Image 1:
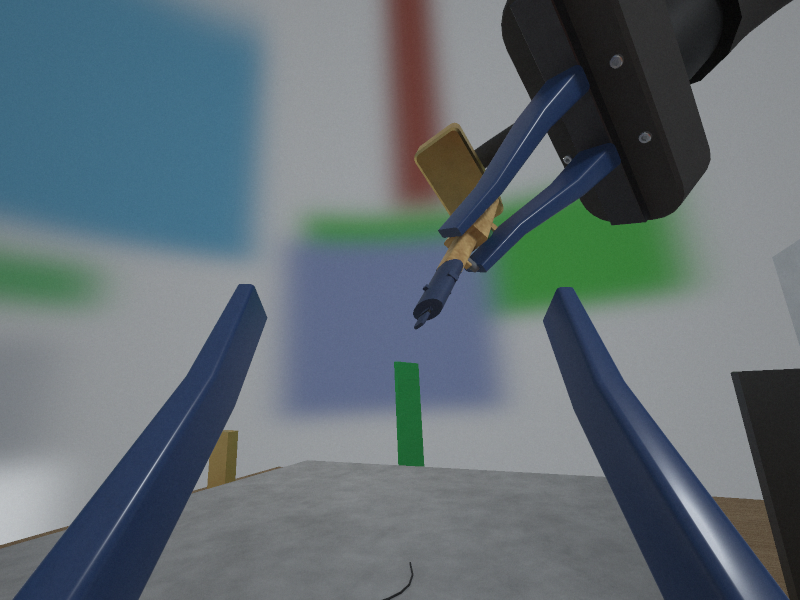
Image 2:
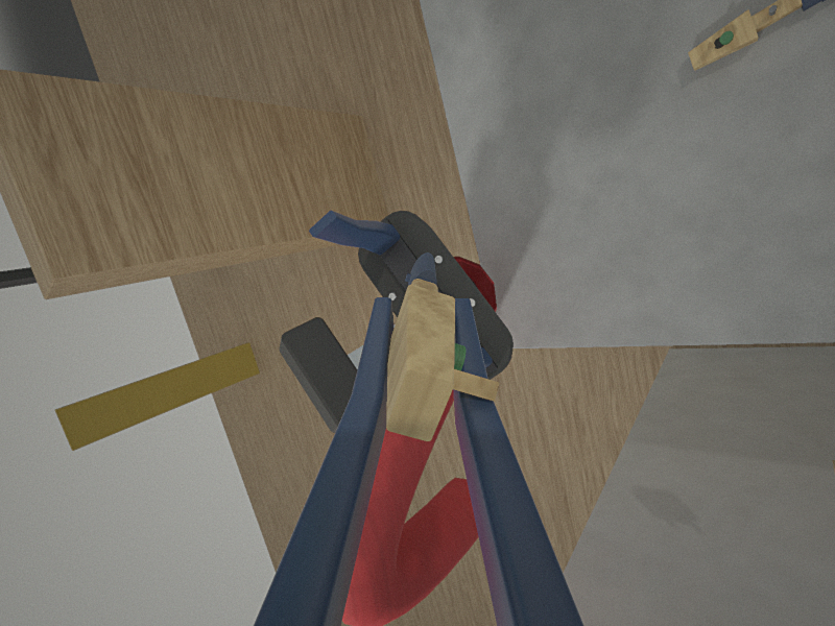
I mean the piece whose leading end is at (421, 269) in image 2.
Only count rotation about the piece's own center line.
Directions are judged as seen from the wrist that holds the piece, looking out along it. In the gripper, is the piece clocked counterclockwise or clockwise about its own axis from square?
Clockwise
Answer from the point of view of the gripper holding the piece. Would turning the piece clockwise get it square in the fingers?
No
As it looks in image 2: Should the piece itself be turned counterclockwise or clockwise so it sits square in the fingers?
Counterclockwise
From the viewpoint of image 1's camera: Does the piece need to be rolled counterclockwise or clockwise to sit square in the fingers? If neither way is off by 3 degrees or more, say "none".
Clockwise
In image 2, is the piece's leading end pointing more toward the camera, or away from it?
Away
